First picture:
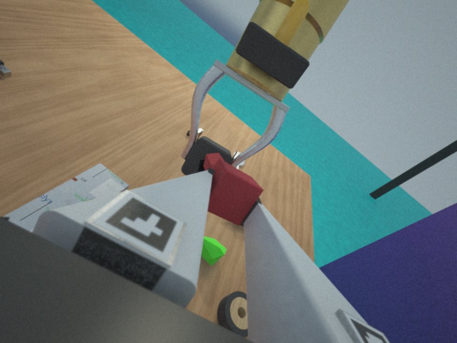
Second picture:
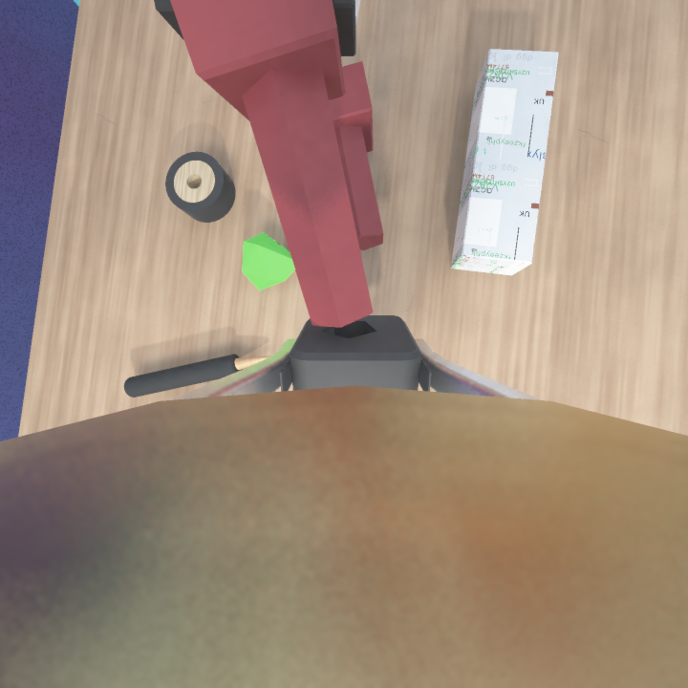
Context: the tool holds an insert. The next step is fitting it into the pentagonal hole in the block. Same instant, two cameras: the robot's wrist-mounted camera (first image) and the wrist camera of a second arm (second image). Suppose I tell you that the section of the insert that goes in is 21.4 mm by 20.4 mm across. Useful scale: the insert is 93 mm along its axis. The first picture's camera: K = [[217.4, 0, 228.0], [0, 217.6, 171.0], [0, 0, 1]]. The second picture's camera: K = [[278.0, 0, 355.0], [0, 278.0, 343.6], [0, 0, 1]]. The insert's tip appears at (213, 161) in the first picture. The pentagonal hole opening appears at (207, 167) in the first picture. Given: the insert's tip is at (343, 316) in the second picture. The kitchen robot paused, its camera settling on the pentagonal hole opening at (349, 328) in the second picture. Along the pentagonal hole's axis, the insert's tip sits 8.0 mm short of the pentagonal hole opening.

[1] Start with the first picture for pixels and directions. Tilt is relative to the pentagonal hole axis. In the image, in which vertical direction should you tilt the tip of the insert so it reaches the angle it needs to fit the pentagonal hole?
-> Down
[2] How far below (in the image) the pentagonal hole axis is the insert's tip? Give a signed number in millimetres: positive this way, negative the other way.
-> -8.4
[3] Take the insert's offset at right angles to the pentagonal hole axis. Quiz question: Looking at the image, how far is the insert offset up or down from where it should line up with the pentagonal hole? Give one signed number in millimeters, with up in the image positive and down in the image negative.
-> +8.4 mm
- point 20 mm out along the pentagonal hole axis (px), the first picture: (205, 171)
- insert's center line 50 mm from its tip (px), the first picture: (221, 177)
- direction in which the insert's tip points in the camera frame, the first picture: [-0.22, -0.32, 0.92]
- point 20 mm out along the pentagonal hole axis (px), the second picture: (348, 277)
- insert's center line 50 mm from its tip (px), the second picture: (301, 152)
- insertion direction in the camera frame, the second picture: [0.00, 0.92, 0.38]
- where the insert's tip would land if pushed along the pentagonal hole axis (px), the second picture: (343, 338)
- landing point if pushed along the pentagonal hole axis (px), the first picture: (213, 160)
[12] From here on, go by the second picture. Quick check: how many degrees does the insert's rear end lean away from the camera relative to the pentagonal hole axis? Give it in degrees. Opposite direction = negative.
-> -1
